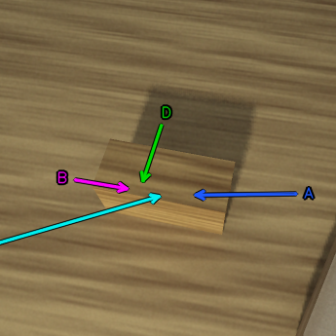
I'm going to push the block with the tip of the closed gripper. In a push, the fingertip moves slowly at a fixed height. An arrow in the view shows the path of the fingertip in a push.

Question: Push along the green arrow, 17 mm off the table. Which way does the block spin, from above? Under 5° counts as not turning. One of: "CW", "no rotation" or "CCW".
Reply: CCW
